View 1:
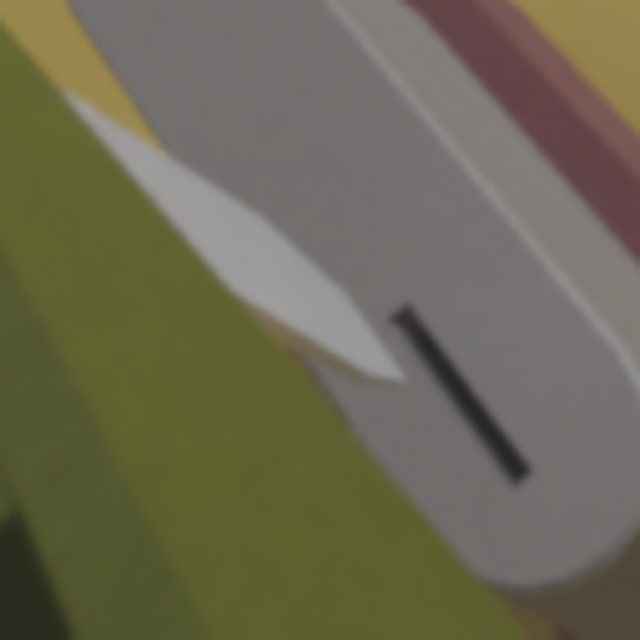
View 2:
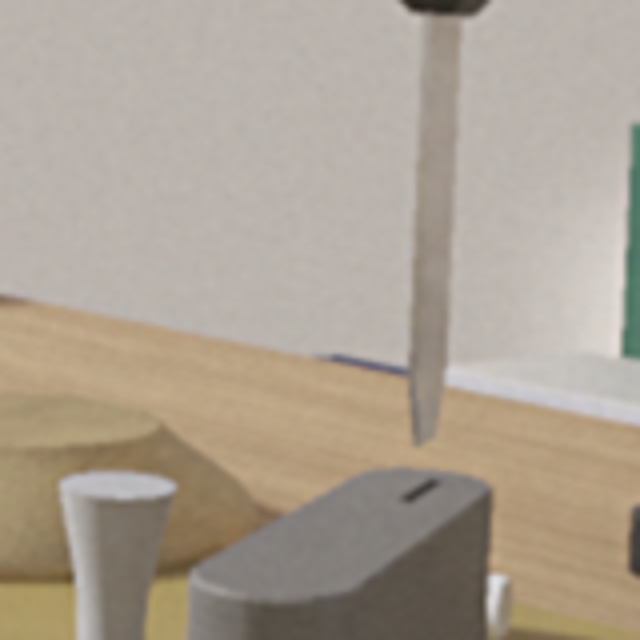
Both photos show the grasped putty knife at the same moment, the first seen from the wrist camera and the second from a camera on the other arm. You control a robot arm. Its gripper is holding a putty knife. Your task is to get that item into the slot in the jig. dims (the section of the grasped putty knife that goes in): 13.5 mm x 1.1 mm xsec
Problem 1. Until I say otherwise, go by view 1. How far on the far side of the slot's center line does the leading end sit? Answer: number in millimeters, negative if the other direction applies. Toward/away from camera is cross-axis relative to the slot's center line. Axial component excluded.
3
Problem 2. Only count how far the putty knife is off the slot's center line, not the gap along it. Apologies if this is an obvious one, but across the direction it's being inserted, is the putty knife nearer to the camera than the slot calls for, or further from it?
further
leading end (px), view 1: (372, 338)
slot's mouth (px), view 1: (457, 392)
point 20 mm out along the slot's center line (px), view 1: (292, 290)
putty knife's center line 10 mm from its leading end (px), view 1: (289, 286)
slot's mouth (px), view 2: (421, 490)
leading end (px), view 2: (425, 442)
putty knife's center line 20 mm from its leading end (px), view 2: (431, 279)
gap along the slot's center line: 7 mm
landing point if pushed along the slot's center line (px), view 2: (422, 495)
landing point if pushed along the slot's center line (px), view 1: (423, 370)
